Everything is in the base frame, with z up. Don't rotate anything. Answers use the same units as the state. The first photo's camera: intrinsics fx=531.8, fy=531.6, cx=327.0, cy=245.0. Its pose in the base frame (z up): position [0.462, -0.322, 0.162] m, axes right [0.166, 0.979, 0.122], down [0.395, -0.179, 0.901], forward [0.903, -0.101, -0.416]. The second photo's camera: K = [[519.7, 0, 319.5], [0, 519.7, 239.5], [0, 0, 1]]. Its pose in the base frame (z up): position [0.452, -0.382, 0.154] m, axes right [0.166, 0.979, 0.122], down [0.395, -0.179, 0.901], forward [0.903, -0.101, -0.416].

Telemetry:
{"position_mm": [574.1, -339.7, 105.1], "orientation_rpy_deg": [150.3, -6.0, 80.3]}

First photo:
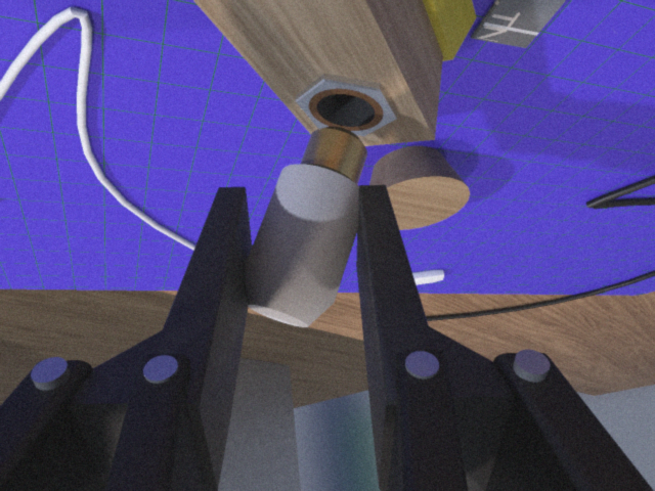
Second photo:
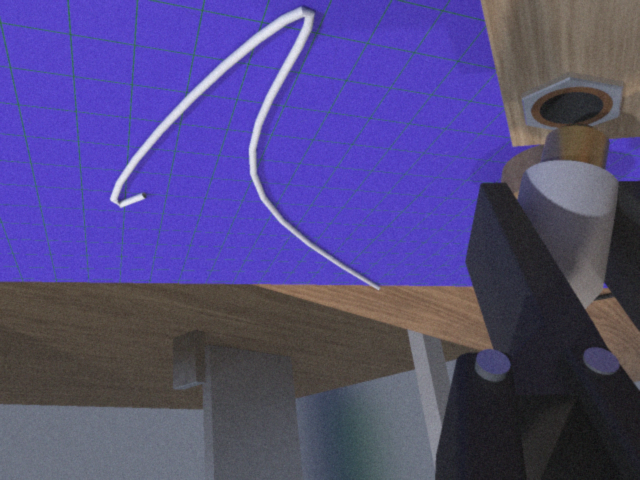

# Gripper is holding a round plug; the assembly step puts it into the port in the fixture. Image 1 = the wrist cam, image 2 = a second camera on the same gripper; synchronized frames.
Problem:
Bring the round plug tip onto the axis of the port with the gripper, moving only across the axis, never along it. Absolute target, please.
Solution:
[577.6, -340.5, 104.6]
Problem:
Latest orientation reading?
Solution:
[150.3, -6.0, 80.3]
